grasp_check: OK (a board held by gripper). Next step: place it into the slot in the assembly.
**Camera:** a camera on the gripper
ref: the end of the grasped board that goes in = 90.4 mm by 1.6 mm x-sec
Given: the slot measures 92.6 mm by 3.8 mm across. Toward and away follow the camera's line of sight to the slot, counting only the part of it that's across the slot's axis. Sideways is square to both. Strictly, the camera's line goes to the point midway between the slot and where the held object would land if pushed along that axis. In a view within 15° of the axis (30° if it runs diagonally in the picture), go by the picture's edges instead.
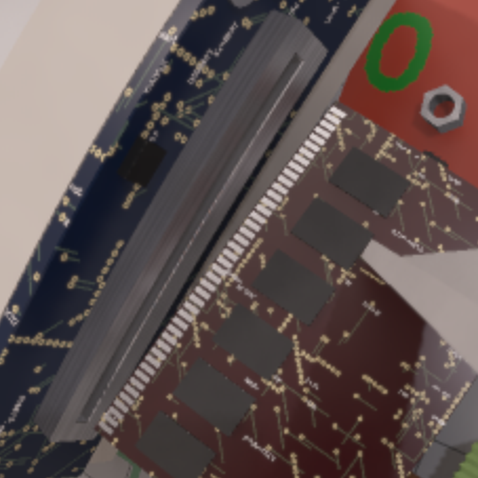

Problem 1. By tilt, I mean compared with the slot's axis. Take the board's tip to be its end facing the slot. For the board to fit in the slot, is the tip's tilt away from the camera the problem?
No

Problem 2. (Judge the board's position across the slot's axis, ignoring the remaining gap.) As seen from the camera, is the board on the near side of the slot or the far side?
far

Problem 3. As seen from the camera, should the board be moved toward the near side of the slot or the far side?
near
